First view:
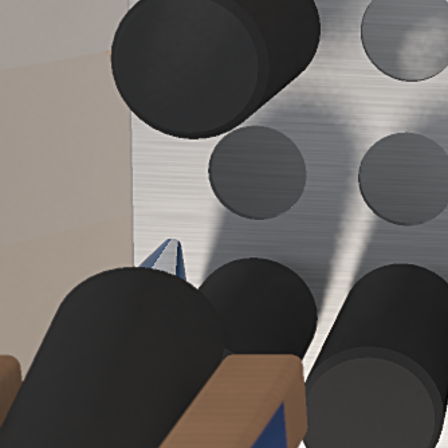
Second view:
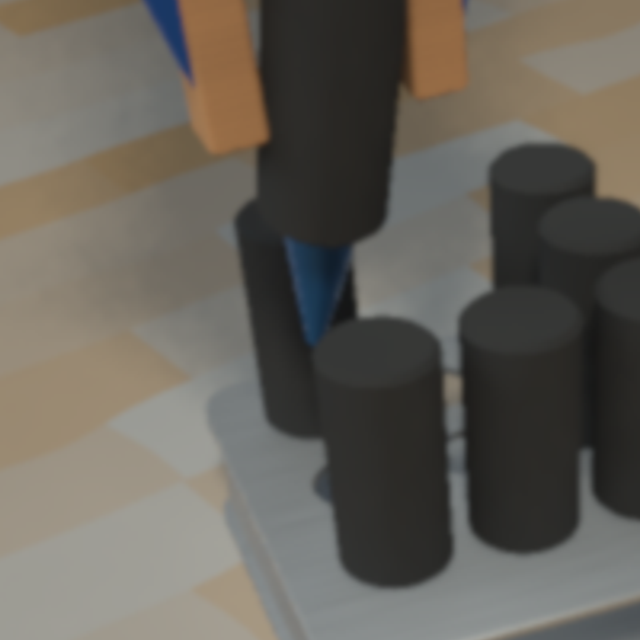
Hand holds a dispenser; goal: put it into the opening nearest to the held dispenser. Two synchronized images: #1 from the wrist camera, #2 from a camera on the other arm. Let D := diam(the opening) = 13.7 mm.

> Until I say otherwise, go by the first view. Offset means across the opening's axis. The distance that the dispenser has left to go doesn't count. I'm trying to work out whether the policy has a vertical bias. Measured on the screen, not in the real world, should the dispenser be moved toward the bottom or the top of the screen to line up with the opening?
Top

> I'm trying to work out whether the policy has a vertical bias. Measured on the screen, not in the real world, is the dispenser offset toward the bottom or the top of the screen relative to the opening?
Bottom

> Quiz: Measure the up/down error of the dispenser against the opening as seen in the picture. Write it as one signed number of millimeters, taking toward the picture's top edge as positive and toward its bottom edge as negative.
-2.6 mm

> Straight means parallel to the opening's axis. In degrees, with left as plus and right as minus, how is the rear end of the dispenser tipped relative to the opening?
-6°

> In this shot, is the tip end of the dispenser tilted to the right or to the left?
It's tilted to the left.

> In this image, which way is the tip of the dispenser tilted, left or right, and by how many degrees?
Left, 6 degrees

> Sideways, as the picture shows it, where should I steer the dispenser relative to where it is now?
Further right

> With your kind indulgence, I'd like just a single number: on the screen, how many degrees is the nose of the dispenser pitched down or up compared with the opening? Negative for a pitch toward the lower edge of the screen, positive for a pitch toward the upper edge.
+10°

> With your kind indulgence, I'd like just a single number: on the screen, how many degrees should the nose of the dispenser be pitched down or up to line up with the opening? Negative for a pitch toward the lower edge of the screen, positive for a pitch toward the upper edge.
-10°

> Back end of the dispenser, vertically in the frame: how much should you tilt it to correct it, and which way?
10°, up
